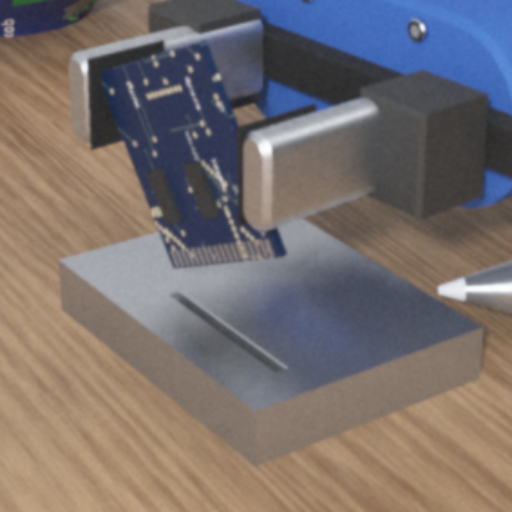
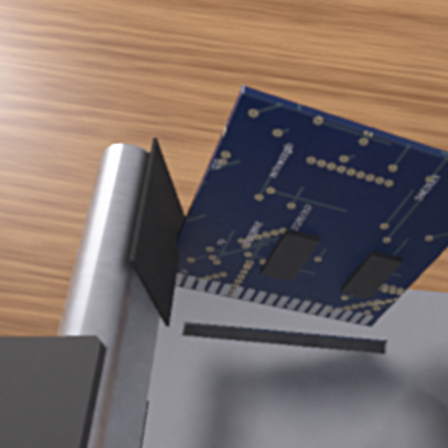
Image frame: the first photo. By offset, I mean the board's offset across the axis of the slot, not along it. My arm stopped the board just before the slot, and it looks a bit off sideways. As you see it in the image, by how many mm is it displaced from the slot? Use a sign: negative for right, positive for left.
-0.6 mm
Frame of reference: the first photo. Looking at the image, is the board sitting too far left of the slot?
No
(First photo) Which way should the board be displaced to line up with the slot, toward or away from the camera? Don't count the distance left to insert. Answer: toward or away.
away
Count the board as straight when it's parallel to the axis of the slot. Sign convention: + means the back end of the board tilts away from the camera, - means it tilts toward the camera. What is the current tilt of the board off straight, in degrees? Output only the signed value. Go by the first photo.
+15.9
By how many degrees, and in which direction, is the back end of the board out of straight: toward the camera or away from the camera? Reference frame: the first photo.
15.9°, away from the camera
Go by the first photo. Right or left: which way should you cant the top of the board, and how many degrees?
Right, 20.4 degrees
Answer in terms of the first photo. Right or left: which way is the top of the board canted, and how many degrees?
Left, 20.4 degrees
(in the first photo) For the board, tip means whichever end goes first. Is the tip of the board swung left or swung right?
It's swung right.
